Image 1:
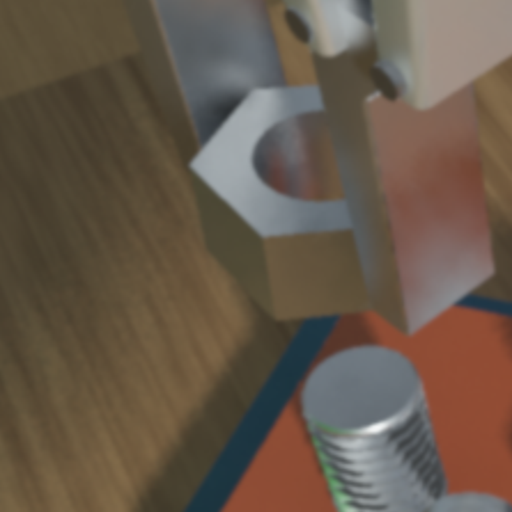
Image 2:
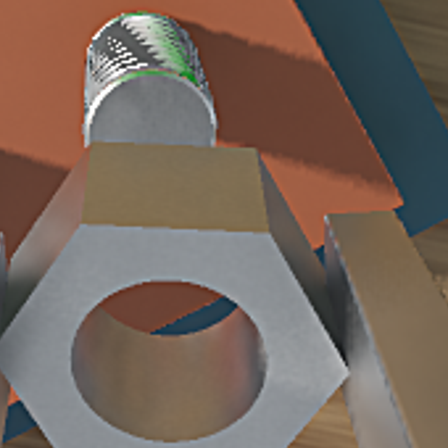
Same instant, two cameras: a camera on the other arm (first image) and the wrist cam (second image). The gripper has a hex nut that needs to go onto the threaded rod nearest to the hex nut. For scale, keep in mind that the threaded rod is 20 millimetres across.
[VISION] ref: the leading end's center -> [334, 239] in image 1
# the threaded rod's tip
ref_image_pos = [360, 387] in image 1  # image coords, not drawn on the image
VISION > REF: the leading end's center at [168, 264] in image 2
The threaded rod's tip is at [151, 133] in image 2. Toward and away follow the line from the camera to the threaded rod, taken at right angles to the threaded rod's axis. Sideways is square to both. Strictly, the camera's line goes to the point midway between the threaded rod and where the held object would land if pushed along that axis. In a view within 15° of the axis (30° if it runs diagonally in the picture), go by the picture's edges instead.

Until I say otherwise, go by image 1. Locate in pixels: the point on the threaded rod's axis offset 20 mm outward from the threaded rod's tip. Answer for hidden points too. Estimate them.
[335, 304]
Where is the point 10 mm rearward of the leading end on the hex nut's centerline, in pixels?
[328, 190]
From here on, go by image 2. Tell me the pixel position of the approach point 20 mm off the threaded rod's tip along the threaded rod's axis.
[160, 195]
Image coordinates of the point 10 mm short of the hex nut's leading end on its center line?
[168, 319]
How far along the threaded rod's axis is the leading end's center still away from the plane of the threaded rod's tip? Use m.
0.0320 m
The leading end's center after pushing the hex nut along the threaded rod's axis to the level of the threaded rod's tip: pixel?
[152, 151]
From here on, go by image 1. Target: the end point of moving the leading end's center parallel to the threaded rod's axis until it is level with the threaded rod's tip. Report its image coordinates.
[373, 377]
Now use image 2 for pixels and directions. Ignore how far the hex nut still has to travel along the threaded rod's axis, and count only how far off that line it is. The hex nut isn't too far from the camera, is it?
Yes, it is.
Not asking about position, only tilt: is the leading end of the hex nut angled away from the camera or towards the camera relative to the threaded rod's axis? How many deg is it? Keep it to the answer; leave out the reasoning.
4.8° towards
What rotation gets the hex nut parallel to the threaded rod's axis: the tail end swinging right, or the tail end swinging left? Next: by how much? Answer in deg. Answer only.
4.6° right
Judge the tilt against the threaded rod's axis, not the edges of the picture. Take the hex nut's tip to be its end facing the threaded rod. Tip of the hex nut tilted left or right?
Right
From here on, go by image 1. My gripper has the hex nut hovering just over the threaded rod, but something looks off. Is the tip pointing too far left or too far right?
Too far left.
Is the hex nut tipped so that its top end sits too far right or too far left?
right
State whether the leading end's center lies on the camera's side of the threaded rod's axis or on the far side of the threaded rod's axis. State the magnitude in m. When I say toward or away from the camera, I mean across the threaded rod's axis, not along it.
0.0013 m to the far side
